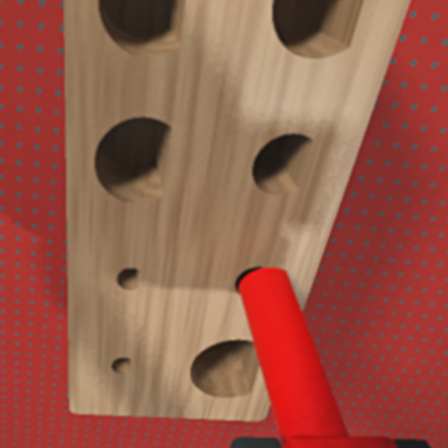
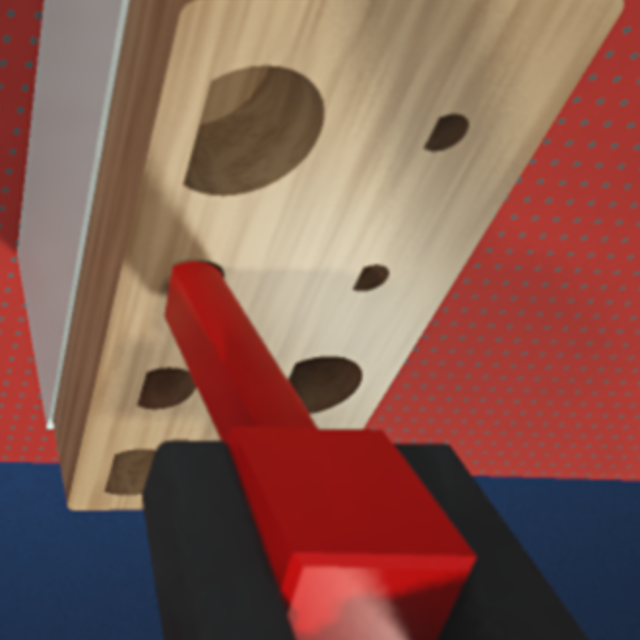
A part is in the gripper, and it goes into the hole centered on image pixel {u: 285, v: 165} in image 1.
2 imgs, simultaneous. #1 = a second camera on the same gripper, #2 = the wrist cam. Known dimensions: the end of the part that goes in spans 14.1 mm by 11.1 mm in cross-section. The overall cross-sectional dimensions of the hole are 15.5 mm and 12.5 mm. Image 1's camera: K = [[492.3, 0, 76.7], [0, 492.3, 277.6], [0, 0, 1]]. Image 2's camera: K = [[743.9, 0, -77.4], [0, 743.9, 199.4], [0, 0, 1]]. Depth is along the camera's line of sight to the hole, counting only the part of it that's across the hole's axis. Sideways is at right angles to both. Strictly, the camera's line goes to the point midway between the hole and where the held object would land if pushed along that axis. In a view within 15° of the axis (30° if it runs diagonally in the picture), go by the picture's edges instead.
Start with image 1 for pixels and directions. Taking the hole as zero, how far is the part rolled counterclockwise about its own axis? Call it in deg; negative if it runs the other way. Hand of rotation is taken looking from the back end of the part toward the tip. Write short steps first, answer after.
Across its tip, its midline runs from (247, 283) to (282, 283)
Matched to the hole, that would run from (247, 283) to (282, 283)
So it's rolled about 0°
Answer: 0

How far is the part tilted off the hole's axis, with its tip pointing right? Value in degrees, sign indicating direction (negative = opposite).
+5

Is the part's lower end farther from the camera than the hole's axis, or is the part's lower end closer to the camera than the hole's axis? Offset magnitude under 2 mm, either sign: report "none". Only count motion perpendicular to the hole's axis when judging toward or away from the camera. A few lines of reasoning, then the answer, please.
Image 1: tip at (264, 283), hole at (285, 165)
Image 2: tip at (187, 290), hole at (161, 389)
Let g be the gap along the axis, d the offset away from image 1's camera, and s the offset to the right in image 1
s ≈ -17.6 mm
In image 1 it looks 23.0 mm out along the axis: 0.49 g + 0.86 d + 0.12 s = 23.0
In image 2 it looks -16.8 mm out along the axis: 0.82 g - 0.56 d + 0.13 s = -16.8
Solving: g = 1.6 mm, d = 28.3 mm
Answer: farther

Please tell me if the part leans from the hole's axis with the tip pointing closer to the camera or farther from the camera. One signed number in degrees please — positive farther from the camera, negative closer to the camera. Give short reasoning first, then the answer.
If it were straight, the part would be seen about 40° from end-on
It's seen about 52° from end-on
Its back end leans 52 - 40 = 12° farther from the camera, so its tip points closer to the camera
Answer: -12
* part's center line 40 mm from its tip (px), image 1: (310, 421)
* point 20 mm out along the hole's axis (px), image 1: (314, 204)
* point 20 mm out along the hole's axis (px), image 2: (188, 469)
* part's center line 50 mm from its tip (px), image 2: (295, 491)
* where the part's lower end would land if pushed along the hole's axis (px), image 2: (185, 284)
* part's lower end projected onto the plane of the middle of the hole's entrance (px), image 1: (263, 279)
